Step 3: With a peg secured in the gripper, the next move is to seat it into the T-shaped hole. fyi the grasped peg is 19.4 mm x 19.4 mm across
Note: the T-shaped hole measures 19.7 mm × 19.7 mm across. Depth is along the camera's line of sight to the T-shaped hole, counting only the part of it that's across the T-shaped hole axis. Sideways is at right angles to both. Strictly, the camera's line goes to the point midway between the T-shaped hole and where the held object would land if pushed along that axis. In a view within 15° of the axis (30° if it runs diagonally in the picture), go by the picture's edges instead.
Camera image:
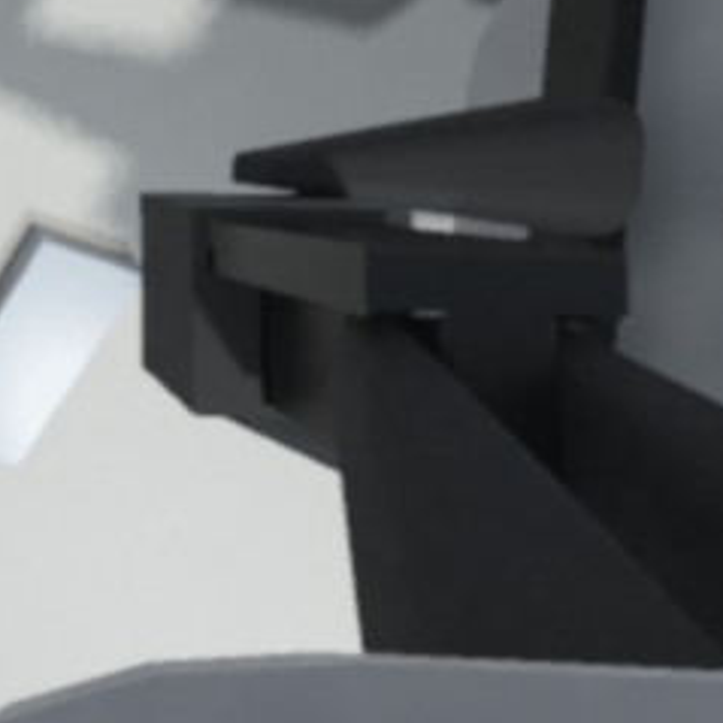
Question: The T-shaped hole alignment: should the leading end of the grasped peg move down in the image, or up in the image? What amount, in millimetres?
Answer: 0.1 mm down

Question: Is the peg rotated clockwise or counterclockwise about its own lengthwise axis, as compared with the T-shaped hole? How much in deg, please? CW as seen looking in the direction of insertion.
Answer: 1 deg clockwise

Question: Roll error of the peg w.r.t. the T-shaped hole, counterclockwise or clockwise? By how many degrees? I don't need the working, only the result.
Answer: 1 deg clockwise

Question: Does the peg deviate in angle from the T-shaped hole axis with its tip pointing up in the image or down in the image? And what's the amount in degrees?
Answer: 3 deg down
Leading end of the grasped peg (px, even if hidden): (307, 315)
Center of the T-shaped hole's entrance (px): (302, 313)
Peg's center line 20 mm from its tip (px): (404, 346)
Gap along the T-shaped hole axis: 1.5 mm
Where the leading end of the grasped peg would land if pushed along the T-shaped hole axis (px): (301, 312)
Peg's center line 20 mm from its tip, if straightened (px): (396, 355)
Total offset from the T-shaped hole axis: 0.2 mm
